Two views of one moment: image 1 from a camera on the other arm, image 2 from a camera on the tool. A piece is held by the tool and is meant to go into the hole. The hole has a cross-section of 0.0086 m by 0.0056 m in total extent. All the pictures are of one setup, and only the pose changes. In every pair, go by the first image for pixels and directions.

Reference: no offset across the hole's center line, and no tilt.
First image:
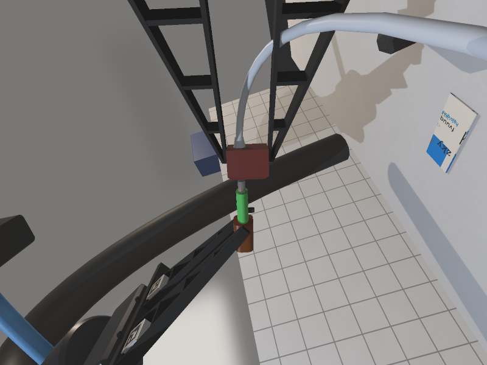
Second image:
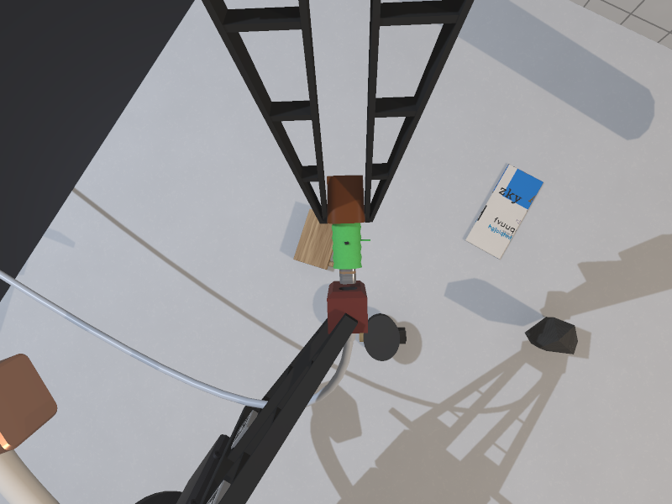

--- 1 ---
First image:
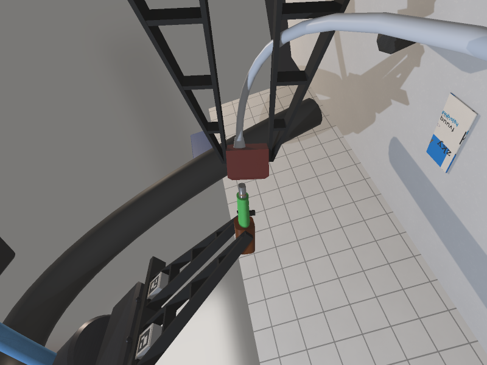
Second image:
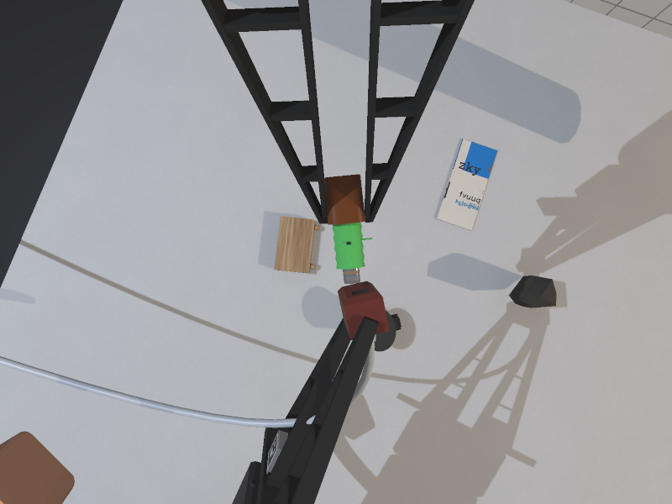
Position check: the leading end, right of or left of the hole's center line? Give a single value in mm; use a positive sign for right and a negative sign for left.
0.3
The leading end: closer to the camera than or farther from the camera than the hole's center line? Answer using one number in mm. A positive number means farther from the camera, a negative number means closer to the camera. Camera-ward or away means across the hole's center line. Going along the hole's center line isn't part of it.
-3.0
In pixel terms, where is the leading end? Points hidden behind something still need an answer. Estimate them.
[241, 185]
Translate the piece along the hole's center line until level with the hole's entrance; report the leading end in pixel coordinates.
[241, 177]

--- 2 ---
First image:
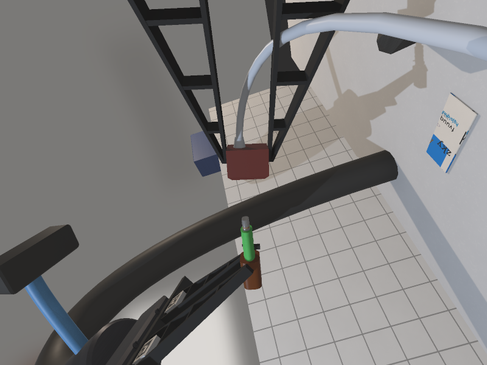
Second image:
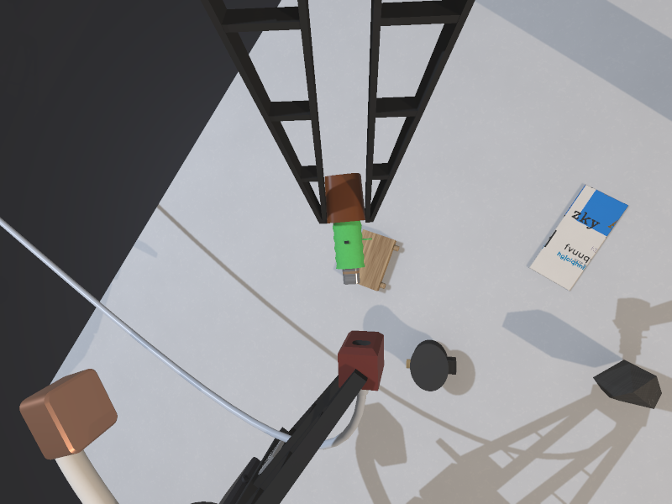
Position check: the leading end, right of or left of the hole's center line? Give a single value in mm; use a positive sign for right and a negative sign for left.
1.3
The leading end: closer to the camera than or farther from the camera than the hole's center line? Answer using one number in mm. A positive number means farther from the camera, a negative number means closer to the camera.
-4.0
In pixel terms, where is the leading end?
[245, 218]
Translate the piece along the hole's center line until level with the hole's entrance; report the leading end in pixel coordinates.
[243, 178]

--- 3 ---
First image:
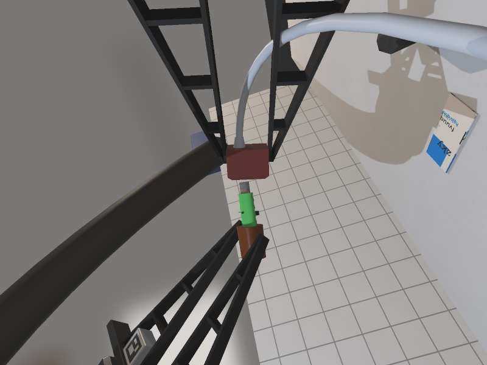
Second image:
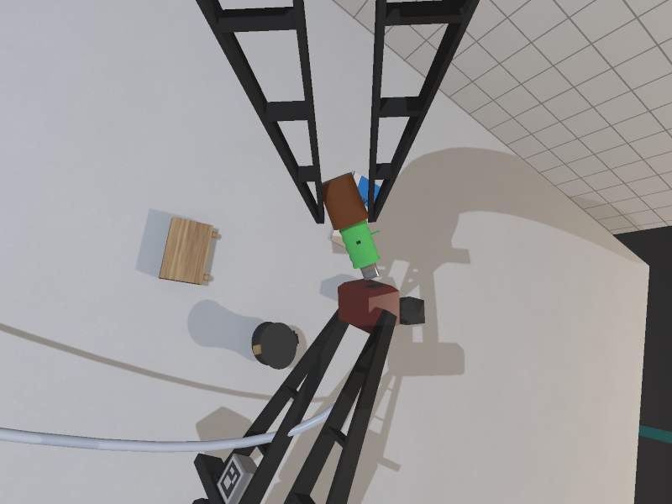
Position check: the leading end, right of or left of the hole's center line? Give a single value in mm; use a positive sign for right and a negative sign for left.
1.6
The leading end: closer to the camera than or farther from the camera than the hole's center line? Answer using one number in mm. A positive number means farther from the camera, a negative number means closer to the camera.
-0.1
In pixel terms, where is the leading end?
[243, 181]
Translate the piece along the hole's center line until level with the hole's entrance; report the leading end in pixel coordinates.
[243, 176]

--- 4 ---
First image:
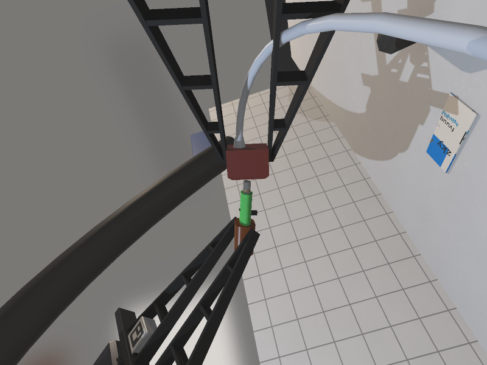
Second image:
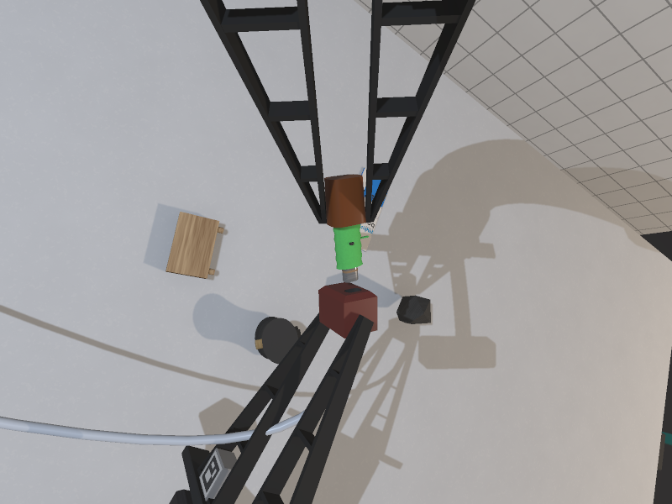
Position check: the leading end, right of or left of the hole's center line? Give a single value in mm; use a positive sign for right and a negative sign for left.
3.7
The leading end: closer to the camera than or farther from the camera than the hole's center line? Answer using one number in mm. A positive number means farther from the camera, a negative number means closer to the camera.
1.0
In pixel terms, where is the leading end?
[247, 181]
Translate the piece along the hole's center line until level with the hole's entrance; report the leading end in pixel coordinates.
[246, 175]

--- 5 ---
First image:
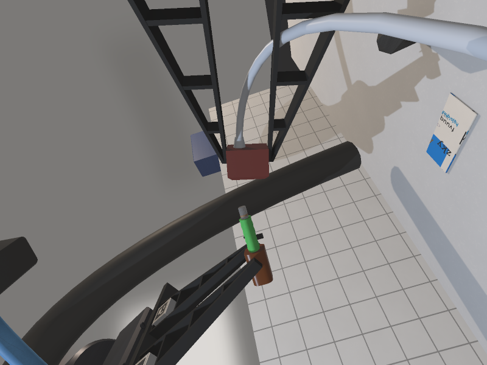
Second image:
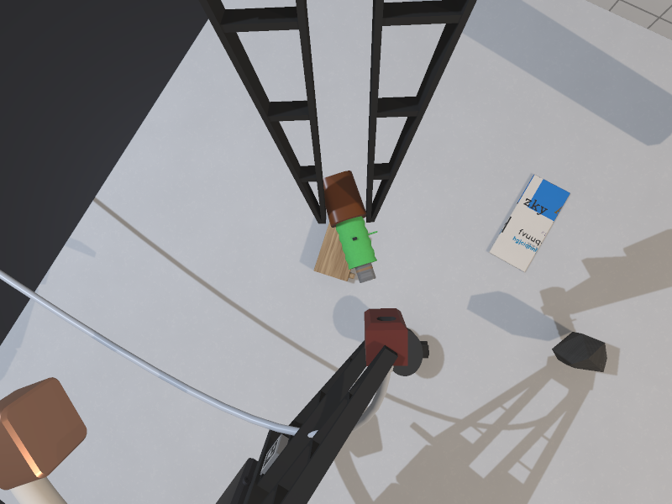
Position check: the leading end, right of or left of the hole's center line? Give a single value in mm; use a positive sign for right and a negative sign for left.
-0.6
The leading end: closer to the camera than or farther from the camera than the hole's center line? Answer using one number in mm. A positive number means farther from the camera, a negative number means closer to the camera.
-7.8
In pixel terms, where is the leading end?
[241, 206]
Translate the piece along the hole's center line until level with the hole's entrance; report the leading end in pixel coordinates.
[240, 180]
